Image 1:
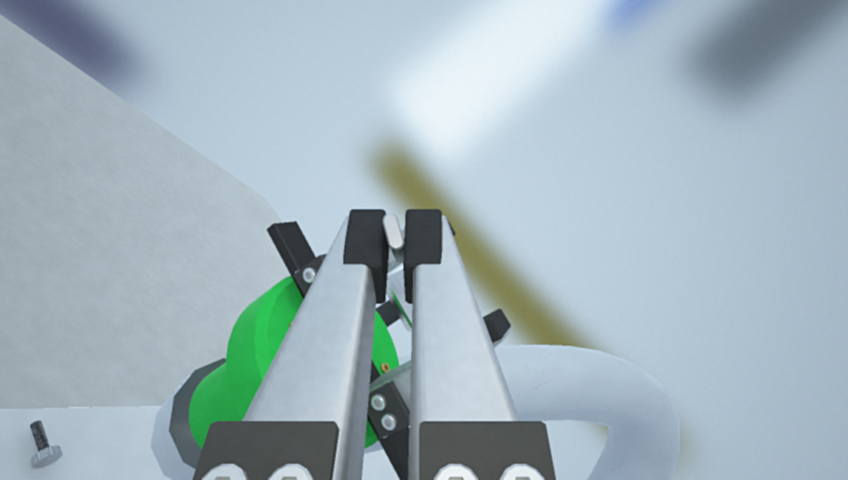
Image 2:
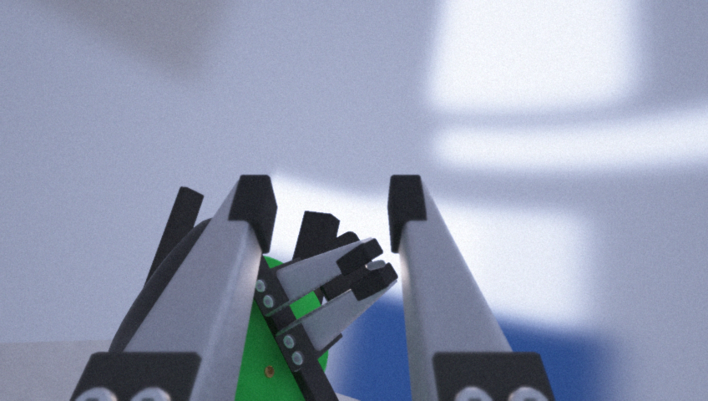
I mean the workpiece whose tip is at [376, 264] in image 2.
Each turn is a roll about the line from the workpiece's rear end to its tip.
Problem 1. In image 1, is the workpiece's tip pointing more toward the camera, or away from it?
Away

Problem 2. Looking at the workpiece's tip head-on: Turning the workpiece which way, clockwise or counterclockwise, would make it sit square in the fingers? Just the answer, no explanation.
Counterclockwise

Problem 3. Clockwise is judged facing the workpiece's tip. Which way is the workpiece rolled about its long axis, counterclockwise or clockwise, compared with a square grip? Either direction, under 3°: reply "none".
Clockwise

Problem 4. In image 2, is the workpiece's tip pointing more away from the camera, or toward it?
Toward
